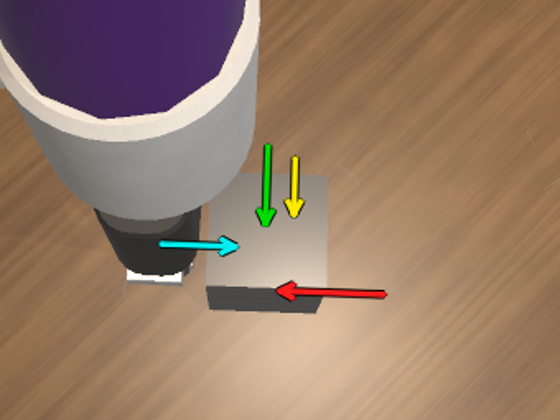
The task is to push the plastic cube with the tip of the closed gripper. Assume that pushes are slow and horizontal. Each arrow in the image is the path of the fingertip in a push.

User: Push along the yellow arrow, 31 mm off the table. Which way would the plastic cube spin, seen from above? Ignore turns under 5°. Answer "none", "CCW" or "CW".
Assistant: CW
